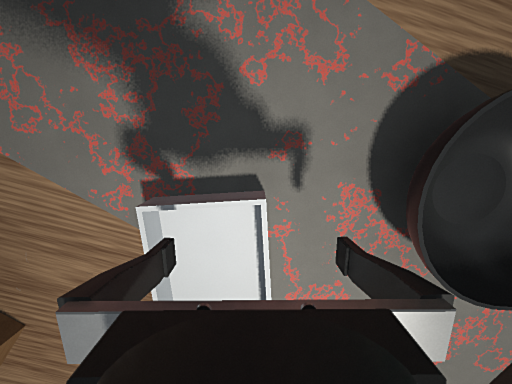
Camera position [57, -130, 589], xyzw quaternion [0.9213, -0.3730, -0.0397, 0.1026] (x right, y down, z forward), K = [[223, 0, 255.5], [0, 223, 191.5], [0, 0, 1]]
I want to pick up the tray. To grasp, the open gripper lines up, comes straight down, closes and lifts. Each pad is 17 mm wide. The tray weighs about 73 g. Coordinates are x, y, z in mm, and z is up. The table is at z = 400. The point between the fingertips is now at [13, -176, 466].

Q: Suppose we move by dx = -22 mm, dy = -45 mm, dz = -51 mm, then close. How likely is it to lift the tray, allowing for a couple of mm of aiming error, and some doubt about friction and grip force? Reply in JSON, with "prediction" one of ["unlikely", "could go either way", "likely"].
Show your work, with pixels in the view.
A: Open fingertips: [217, 272] and [328, 272]
Their height above the table: 14 mm
Way in: clear.
The fingers overlap it by 16 mm from their tips.
Width at the pads: 4 mm
Once gripped, the pads press on it head-on.
Weight: about 73 g
Center of mass: [213, 263], 47 mm horizontally from the middle of where it's gripped
The pads can hold that.
Answer: {"prediction": "likely"}

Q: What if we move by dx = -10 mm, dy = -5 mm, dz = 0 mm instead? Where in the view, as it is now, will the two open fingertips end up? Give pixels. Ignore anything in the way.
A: [170, 265] and [328, 264]

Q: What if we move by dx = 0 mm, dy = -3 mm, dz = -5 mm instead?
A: [181, 249] and [335, 248]
